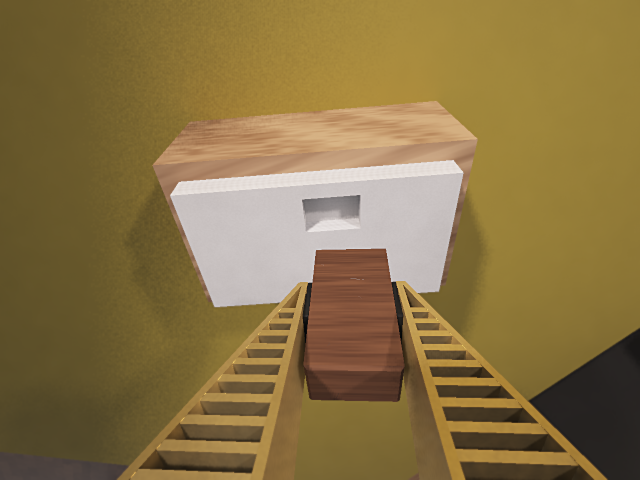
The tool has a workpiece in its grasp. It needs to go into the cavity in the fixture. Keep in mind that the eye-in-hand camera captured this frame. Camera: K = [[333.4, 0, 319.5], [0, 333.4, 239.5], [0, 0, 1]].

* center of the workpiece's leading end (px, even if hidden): (351, 264)
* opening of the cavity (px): (332, 214)
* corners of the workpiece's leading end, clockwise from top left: (318, 250), (383, 248), (381, 278), (321, 279)
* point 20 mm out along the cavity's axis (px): (335, 242)
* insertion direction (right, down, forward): [-0.03, -0.61, 0.79]
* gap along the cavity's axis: 40.1 mm
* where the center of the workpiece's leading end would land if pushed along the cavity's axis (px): (341, 202)

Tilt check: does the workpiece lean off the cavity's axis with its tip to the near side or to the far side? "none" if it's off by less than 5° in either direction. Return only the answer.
none

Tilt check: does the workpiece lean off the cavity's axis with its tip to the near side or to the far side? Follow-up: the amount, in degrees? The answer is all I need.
1.1° to the far side

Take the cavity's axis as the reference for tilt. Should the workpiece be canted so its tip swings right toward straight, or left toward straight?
Left

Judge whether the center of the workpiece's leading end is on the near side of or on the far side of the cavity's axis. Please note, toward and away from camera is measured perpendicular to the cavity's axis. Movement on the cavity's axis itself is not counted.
near side

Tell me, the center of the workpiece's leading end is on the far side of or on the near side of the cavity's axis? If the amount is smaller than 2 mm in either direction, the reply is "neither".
near side

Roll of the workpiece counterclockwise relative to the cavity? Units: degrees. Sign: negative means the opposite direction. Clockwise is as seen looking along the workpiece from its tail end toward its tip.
0.0

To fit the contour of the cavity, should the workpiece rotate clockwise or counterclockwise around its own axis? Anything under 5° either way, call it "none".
none
